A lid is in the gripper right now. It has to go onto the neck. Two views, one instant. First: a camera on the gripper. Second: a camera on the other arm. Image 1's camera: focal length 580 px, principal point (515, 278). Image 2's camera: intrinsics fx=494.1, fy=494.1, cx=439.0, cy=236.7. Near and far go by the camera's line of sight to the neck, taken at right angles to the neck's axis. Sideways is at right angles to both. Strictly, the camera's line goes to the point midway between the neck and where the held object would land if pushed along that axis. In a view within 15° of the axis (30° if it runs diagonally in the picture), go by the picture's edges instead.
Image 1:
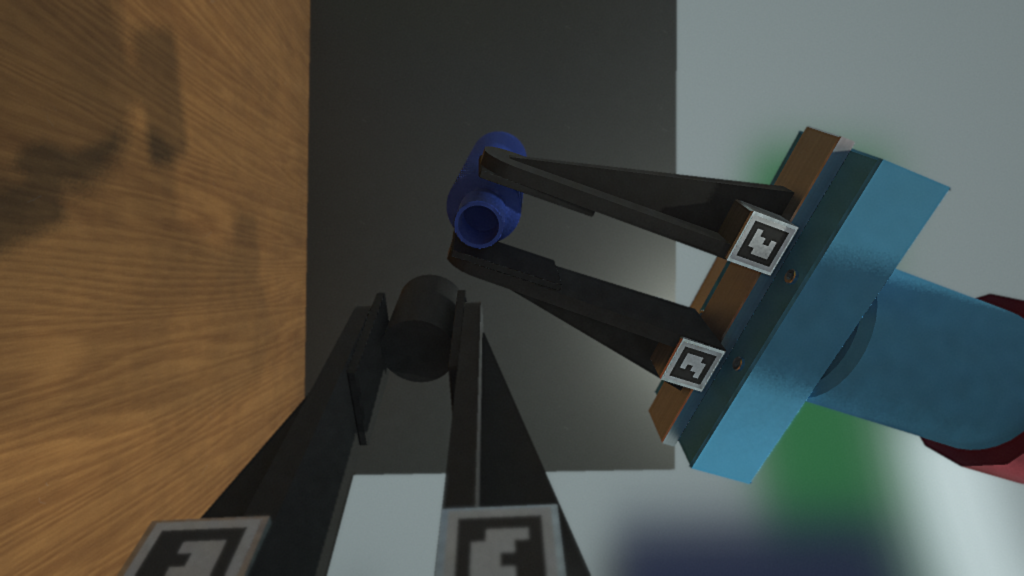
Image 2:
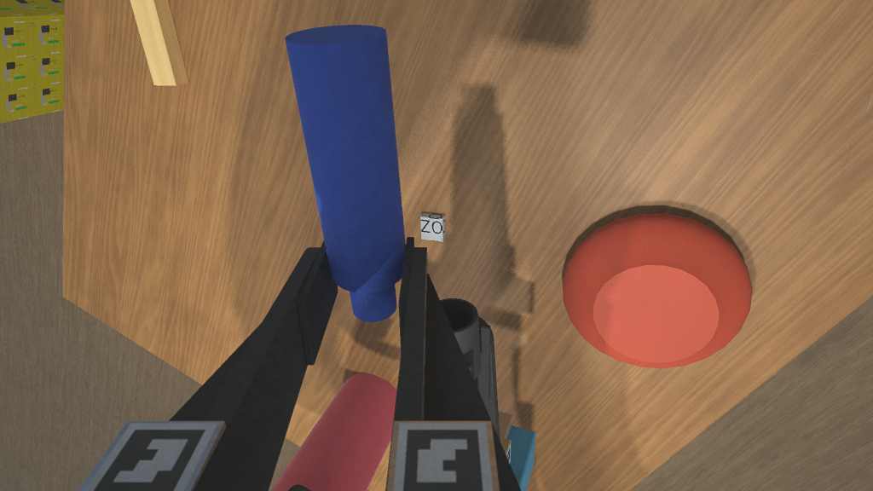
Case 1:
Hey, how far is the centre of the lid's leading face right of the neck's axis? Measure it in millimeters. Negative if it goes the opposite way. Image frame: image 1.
-5.3
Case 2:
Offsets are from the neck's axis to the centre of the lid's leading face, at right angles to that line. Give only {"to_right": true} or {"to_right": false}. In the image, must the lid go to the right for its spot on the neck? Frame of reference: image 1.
{"to_right": true}
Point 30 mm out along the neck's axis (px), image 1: (466, 264)
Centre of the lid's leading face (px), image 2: (450, 314)
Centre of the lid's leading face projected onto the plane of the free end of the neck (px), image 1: (436, 290)
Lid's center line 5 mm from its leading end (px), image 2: (451, 325)
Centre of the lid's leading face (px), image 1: (432, 303)
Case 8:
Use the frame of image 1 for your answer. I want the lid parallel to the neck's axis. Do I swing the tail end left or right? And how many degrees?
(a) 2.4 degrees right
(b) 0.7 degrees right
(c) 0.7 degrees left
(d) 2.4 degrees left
d
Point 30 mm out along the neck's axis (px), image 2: (383, 369)
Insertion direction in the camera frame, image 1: [0.04, -0.41, 0.91]
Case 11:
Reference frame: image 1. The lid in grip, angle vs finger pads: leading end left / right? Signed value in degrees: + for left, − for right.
-3.0
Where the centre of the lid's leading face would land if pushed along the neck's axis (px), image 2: (449, 295)
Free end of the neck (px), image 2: (375, 307)
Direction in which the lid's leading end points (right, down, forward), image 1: [0.02, -0.46, 0.89]
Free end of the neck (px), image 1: (478, 225)
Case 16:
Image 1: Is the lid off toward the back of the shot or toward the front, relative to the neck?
Toward the back
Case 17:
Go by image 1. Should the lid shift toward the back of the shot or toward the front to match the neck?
Toward the front
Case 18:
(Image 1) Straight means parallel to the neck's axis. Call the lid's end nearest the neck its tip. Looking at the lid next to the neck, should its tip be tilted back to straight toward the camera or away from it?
Its tip should be tilted back away from the camera.
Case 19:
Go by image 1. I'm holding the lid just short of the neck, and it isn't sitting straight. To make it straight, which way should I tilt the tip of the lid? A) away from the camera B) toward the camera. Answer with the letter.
A
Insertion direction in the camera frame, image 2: [-0.04, -0.84, -0.54]
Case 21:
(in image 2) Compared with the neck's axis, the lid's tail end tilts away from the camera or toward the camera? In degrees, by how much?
Toward, 2.7 degrees
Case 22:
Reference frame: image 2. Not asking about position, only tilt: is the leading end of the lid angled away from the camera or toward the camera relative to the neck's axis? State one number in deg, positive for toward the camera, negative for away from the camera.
-2.7
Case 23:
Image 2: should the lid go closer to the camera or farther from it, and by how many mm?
closer to the camera, 2.6 mm
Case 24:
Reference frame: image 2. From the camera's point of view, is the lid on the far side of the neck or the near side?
The far side
